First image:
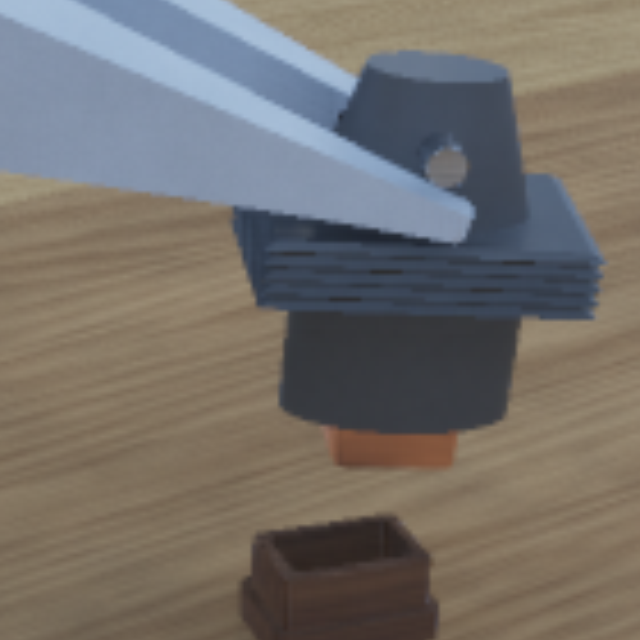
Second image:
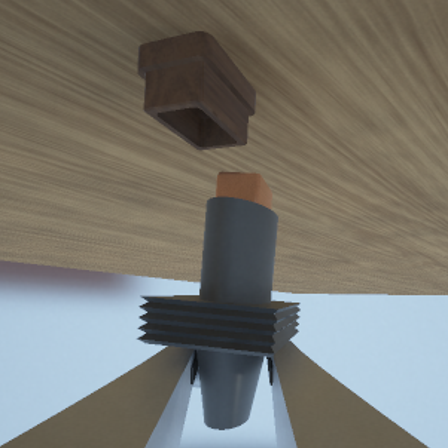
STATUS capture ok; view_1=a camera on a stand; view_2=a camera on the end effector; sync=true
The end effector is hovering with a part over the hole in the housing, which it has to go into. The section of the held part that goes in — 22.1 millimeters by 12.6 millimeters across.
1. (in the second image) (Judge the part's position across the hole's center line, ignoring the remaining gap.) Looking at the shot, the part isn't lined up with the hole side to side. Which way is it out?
Right
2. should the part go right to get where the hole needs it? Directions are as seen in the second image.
no
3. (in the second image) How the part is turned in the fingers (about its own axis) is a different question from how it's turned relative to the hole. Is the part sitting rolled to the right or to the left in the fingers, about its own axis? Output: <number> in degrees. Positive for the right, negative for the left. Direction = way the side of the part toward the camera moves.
-13
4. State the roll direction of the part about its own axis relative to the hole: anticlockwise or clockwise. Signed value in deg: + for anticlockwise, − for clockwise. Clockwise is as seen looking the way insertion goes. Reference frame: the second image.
-12
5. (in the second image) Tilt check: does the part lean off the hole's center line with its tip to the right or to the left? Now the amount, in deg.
Right, 2 deg
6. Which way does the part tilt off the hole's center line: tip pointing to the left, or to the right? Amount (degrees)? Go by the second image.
Right, 2 deg
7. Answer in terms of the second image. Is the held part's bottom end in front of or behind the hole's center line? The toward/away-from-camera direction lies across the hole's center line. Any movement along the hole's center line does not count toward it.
Behind
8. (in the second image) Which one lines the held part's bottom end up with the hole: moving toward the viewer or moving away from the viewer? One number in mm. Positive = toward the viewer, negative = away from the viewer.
+5.8
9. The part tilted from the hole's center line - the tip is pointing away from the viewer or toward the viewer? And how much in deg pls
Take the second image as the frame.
Toward, 4 deg
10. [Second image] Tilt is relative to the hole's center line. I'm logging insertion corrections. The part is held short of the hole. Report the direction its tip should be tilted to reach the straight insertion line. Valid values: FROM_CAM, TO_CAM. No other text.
FROM_CAM
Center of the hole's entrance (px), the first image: (342, 545)
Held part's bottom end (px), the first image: (387, 451)
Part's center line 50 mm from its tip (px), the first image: (421, 193)
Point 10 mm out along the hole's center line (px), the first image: (344, 495)
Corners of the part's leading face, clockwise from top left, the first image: (324, 433), (438, 435), (451, 469), (335, 467)
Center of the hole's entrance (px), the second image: (199, 129)
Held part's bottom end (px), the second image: (247, 182)
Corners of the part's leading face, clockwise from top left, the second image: (217, 171), (259, 173), (272, 191), (236, 190)
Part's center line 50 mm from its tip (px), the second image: (233, 345)
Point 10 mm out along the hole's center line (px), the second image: (197, 164)
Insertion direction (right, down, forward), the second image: [0.05, -1.00, 0.01]
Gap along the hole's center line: 12.0 mm
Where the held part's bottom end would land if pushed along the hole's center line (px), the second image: (249, 143)
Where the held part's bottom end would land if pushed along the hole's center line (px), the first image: (384, 510)
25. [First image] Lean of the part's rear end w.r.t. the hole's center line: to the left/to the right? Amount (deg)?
Right, 4 deg
